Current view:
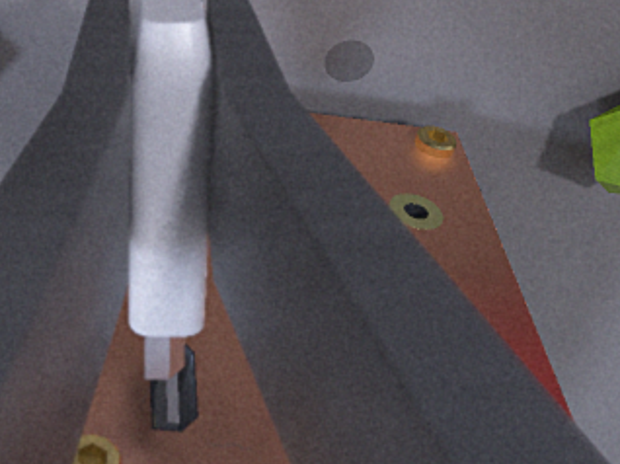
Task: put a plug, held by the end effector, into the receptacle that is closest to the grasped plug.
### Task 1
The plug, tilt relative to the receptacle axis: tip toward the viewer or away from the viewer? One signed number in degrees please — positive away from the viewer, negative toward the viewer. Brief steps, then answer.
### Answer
If it were straight, the plug would be seen about 44° from end-on
It's seen about 48° from end-on
Its back end leans 48 - 44 = 4° away from the viewer, so its tip points toward the viewer
Final answer: -4
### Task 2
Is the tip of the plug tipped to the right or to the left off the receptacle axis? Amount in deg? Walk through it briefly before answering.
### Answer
Tip at [163, 339]
30 mm back along its center line: [167, 121]
If it were straight, that would be at [212, 138]
The difference has a component of 47.8 px to the left
At about 9.6 px/mm, that's 47.8 / 9.6 = 5.0 mm
Its back end leans asin(5.0 / 30) = 10° that way, so its tip points to the right
Final answer: 10 deg right
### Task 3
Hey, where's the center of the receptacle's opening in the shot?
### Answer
[173, 381]
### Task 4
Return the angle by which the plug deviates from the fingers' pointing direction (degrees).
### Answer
90
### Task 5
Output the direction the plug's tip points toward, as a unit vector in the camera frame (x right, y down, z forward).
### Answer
[0.00, 0.87, 0.50]
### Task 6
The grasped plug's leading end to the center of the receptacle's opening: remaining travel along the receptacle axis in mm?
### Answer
6.6 mm
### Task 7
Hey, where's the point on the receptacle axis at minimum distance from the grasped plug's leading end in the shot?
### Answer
[183, 343]
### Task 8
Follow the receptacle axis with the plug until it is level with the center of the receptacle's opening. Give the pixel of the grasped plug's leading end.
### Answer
[153, 376]
